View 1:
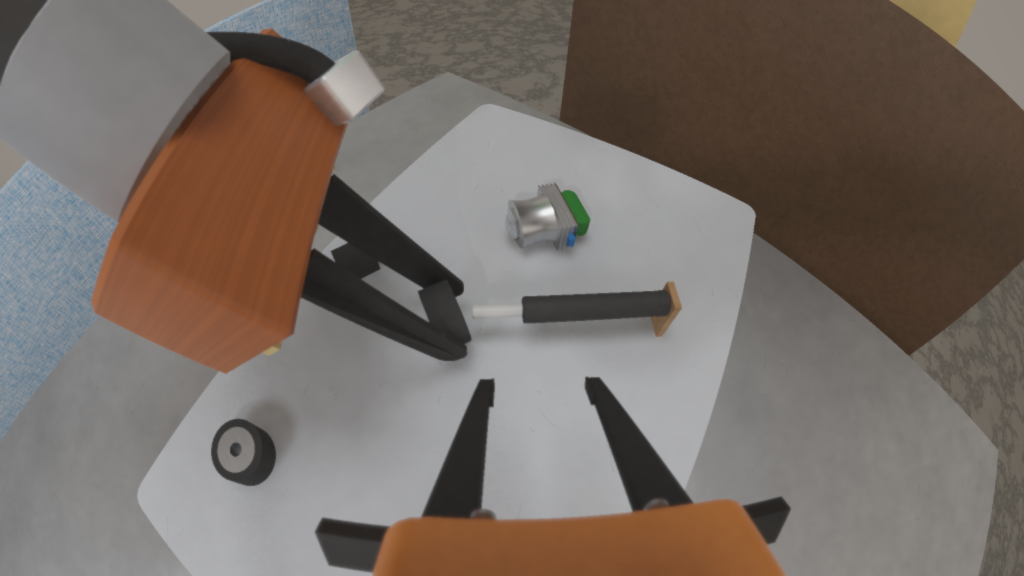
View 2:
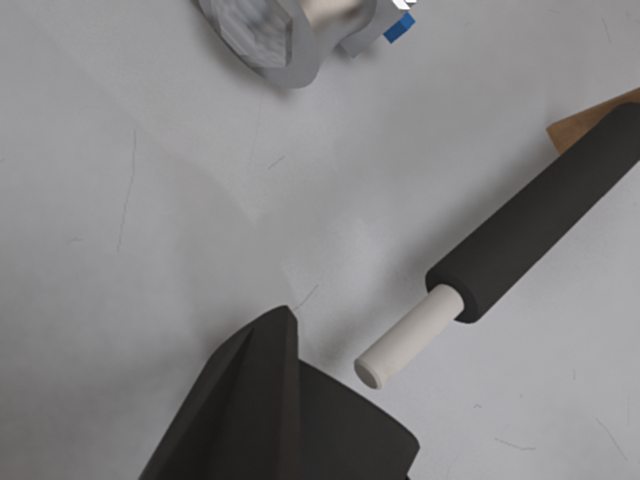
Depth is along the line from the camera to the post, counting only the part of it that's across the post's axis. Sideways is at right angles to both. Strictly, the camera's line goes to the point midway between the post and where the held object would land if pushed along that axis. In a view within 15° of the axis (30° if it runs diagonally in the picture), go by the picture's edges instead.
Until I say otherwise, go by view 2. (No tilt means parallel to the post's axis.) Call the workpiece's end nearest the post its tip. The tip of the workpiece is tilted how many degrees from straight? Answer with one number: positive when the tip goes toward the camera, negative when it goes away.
+13°

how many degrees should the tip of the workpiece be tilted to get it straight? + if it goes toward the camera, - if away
-13°

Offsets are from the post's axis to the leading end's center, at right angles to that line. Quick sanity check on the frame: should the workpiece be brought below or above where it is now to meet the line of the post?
Below

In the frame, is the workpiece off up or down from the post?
up

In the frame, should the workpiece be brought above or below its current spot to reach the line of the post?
Below

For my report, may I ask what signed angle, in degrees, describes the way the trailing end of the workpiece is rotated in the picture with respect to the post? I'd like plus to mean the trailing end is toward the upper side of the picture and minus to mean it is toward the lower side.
-17°

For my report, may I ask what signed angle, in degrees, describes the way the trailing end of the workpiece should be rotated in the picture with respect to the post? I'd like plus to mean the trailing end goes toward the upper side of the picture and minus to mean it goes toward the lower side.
+17°

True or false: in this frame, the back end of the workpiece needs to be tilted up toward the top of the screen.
True
